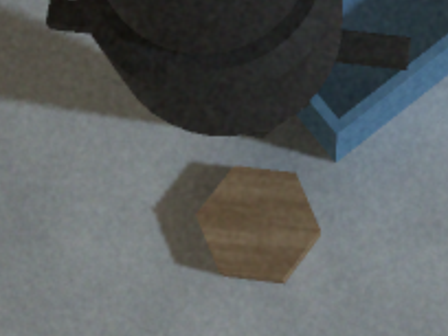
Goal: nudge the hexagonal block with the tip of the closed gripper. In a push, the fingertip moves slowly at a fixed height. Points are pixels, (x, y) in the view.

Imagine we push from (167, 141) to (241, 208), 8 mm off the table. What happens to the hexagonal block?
It slides along with almost no turn.
